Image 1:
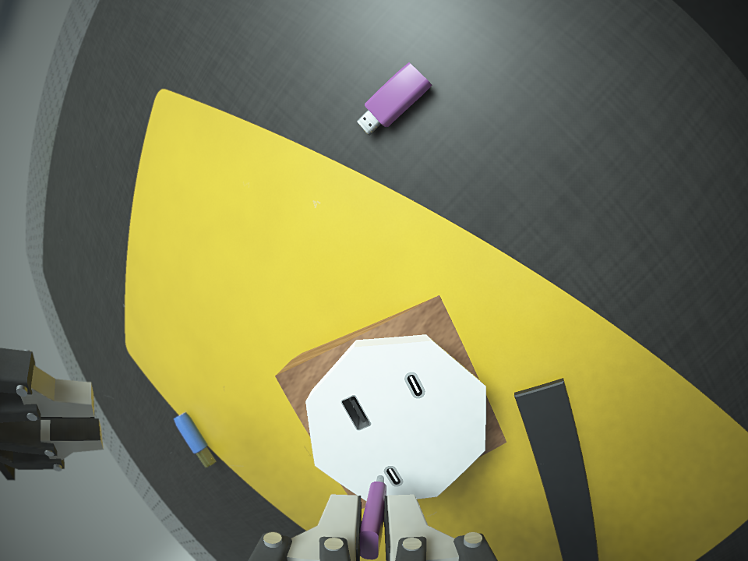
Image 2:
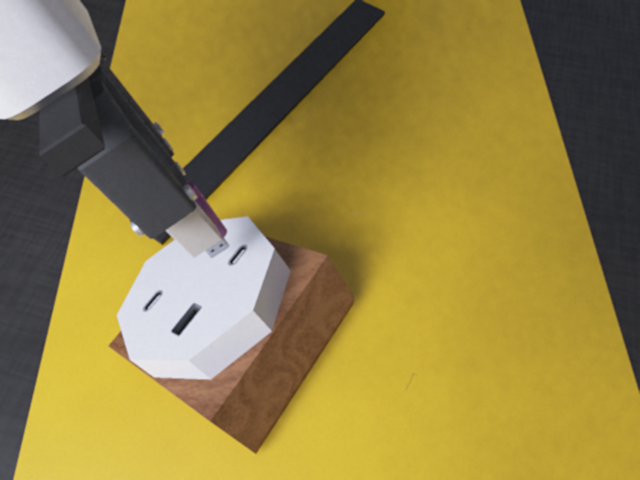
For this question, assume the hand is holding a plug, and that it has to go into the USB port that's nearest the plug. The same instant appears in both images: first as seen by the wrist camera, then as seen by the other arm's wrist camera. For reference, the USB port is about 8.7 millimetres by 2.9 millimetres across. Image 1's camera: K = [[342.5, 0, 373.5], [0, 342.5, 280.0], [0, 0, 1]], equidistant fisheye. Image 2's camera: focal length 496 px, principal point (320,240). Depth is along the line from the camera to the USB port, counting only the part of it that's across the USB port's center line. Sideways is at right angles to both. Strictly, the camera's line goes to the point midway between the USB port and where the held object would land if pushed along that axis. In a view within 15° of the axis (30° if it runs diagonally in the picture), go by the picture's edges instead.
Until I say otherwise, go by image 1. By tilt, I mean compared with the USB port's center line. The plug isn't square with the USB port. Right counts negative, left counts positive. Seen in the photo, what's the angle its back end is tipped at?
7°
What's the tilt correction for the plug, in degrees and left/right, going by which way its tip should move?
7° left
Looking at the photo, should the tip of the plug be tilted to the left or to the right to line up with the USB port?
To the left.
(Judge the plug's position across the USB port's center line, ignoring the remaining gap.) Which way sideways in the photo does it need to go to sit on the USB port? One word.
right
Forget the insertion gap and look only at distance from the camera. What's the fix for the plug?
Move it away from the camera.
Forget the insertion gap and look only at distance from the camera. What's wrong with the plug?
Too close to the camera.
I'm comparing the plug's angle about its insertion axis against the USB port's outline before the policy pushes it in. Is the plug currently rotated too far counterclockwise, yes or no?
No.
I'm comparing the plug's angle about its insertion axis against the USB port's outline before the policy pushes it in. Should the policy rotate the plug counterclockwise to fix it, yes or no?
Yes.
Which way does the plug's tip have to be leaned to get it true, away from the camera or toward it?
Away
